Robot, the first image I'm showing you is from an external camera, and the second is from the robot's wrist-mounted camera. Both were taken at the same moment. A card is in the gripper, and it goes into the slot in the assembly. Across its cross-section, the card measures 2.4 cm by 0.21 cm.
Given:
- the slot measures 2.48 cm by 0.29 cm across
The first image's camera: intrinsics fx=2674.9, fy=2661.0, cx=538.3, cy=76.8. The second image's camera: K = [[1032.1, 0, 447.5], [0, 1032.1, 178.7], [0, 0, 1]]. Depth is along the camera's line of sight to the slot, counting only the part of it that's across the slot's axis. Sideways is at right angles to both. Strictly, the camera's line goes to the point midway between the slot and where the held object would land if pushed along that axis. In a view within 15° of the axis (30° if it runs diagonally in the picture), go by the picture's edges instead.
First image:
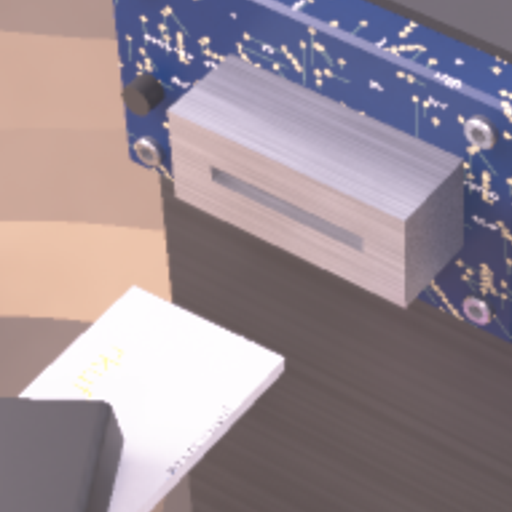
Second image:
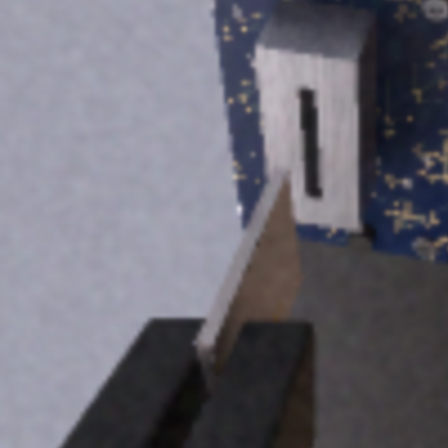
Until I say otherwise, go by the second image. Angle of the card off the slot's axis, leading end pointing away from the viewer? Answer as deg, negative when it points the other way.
0
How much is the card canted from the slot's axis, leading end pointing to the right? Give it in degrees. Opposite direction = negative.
0
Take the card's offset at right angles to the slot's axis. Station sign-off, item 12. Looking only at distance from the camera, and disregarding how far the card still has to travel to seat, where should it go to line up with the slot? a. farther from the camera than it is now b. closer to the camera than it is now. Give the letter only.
a
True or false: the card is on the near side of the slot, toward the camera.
True
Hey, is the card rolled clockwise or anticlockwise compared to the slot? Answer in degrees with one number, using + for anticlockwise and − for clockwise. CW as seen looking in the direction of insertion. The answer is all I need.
2
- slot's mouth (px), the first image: [285, 208]
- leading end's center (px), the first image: [209, 326]
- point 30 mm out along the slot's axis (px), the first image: [144, 348]
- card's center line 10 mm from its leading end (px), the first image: [160, 375]
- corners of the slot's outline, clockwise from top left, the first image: [210, 165], [362, 237], [363, 253], [211, 180]
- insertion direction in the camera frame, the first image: [0.53, -0.55, 0.64]
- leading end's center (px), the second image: [289, 225]
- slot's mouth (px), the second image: [310, 146]
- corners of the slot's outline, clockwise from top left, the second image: [298, 86], [316, 89], [322, 199], [306, 197]
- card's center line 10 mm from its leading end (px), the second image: [269, 274]
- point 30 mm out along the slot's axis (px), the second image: [254, 281]
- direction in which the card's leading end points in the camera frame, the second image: [0.18, -0.68, 0.71]
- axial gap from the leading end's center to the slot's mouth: 20.7 mm
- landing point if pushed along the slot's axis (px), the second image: [325, 135]
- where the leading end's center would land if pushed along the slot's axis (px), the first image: [304, 231]
